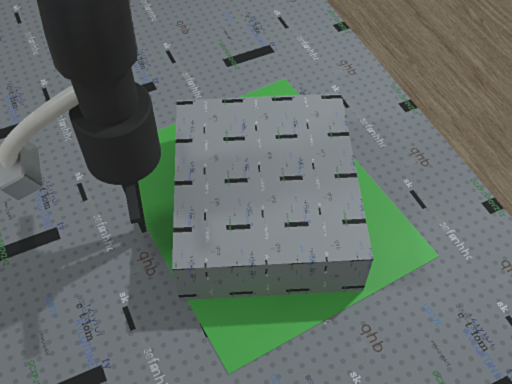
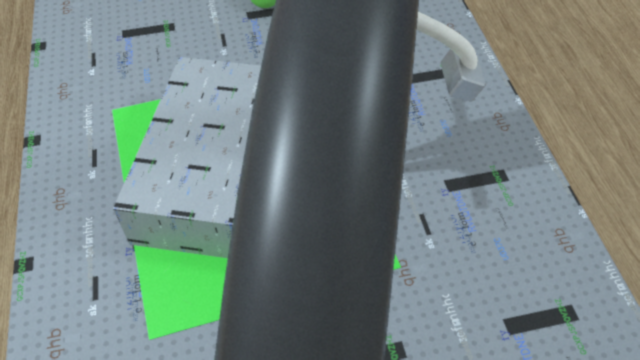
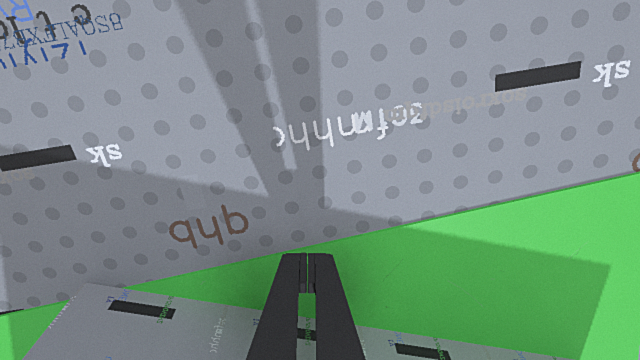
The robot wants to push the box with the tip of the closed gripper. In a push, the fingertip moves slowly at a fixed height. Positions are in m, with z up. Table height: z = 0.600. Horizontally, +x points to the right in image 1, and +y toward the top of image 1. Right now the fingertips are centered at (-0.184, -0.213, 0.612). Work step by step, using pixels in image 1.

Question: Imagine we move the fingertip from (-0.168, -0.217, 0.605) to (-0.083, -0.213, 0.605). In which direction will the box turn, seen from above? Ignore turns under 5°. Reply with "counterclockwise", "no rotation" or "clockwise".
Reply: Center of mass: (265, 190)
Path: (160, 234) to (244, 230)
Looking along the push, its line passes 0.030 m right of the center of mass.
Pushing on the right turns it counterclockwise.
Answer: counterclockwise
